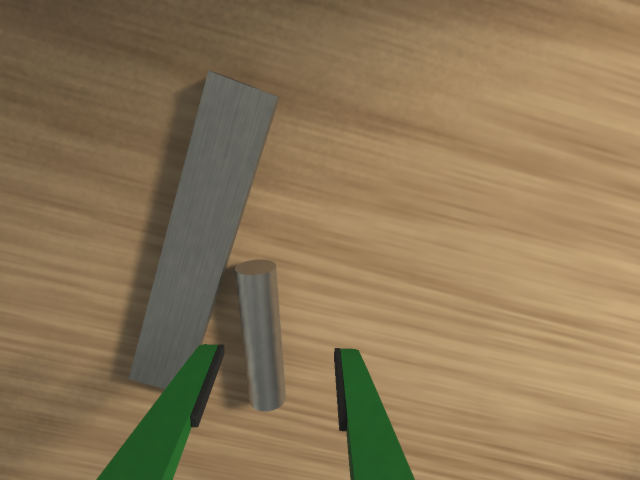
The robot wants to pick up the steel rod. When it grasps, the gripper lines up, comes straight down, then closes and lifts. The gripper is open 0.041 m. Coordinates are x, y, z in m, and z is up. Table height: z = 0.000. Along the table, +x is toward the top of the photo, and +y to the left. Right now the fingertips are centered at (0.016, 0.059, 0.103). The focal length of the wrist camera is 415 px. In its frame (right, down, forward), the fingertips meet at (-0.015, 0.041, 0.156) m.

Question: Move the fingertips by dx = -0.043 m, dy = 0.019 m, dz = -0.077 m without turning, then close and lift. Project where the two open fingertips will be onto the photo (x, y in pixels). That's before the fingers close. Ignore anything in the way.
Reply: (225, 337) and (296, 339)

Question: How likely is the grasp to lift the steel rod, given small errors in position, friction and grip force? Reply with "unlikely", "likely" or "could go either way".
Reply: unlikely

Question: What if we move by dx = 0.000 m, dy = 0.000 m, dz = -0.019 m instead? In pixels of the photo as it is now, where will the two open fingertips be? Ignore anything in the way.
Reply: (233, 323) and (332, 326)

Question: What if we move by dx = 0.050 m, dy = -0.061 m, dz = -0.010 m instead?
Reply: (388, 213) and (501, 217)

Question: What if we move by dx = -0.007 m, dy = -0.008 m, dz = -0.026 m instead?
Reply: (255, 329) and (348, 332)

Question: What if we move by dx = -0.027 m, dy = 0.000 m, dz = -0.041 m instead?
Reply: (246, 348) and (329, 351)
